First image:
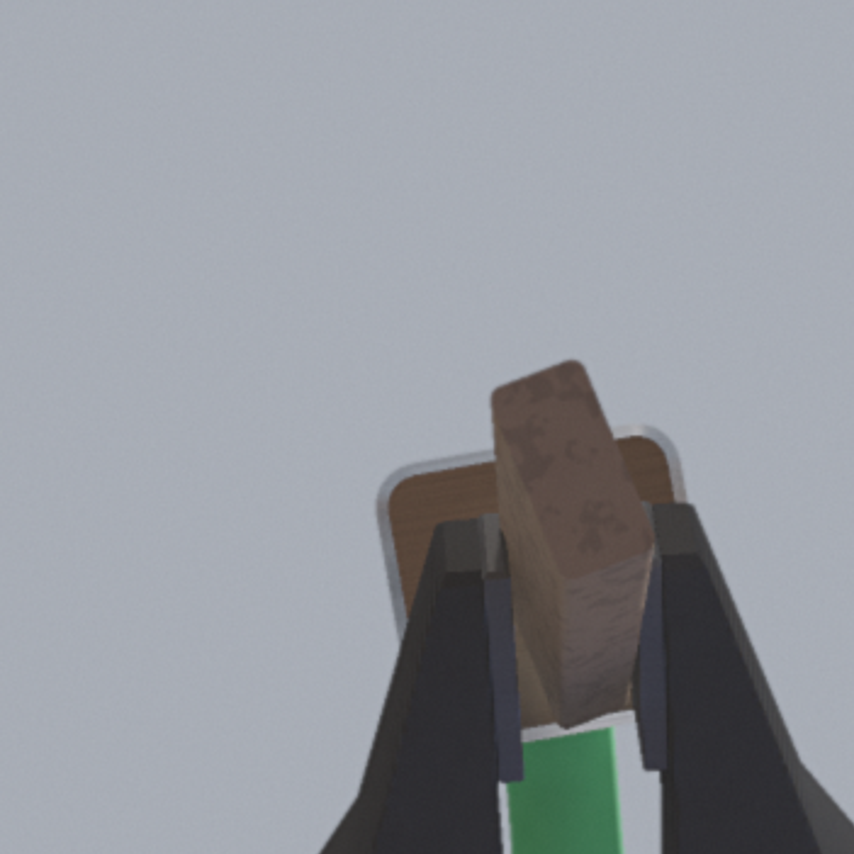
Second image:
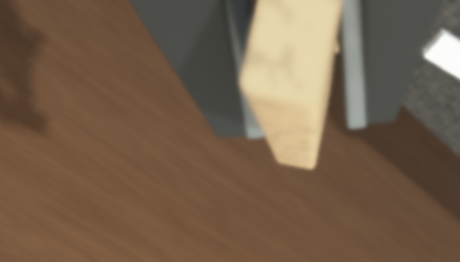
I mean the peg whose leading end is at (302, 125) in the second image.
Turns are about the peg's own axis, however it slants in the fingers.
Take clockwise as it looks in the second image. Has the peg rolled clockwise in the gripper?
Yes

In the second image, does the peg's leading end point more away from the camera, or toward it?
Away

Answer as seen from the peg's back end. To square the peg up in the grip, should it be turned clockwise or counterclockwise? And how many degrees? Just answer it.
Counterclockwise, 17°

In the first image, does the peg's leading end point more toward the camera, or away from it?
Toward

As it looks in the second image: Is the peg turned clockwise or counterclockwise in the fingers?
Clockwise

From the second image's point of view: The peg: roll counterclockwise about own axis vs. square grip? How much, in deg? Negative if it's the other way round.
-17
